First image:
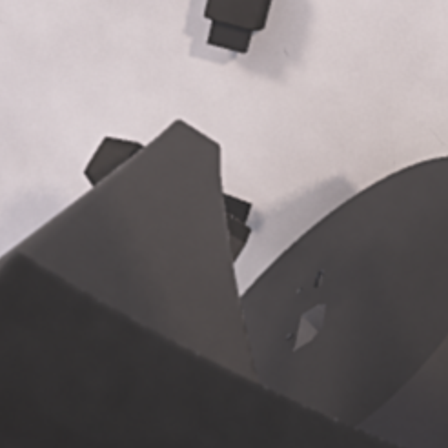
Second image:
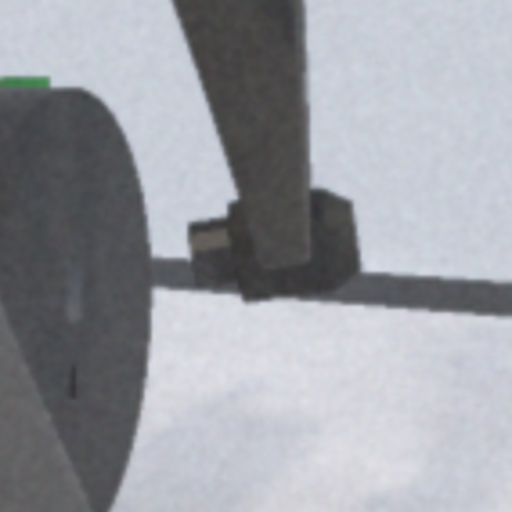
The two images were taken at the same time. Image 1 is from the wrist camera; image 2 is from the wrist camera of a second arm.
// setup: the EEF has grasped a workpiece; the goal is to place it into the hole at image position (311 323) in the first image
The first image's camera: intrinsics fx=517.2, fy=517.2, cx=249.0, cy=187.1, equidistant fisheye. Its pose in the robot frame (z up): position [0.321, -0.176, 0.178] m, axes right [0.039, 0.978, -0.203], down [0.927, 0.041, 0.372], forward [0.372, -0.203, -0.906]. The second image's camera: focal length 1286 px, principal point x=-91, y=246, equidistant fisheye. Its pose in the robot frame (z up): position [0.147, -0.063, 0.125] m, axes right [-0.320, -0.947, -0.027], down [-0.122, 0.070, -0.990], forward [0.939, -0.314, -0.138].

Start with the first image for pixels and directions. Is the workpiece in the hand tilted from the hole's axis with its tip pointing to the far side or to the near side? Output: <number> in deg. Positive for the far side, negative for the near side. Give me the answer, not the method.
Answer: 3
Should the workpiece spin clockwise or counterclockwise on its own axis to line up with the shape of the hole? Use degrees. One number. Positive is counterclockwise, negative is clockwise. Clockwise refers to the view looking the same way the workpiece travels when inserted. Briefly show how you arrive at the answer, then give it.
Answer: Across its tip, its midline runs from x=228, y=257 to x=247, y=226
Matched to the hole, that would run from x=228, y=253 to x=248, y=229
So it's rolled about 29° counterclockwise
=> -29
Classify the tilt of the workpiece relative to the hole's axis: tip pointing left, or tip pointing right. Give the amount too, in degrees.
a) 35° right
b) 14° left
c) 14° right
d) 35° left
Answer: c
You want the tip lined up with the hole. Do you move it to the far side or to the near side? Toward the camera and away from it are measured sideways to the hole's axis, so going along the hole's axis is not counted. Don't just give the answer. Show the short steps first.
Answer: The first image: tip at x=238, y=241, hole at x=311, y=323
The second image: tip at x=193, y=259, hole at x=73, y=290
Let g be the gap along the axis, d the offset away from the first image's camera, and s the offset to the right in the first image
s ≈ 1.5 mm
In the first image it looks 22.7 mm out along the axis: 0.92 g + 0.4 d = 22.7
In the second image it looks -7.7 mm across the axis (down is positive): 0.76 d + 0.64 s = -7.7
Solving: g = 29.6 mm, d = -11.4 mm
=> far side
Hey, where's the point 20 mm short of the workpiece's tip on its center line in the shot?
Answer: x=155, y=191
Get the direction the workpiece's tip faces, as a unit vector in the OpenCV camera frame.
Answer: [0.82, 0.52, 0.21]
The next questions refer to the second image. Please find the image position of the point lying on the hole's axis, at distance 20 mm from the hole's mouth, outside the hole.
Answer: x=159, y=295
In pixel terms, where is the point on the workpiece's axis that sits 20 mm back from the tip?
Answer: x=289, y=245
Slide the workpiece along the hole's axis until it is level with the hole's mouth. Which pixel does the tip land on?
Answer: x=60, y=253
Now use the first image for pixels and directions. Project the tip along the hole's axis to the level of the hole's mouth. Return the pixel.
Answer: x=329, y=333
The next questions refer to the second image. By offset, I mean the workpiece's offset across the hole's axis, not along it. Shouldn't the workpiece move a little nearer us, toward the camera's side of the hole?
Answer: No
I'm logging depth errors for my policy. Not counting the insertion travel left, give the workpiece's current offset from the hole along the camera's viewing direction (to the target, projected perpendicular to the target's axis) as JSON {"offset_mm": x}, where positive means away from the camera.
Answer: {"offset_mm": -8.3}
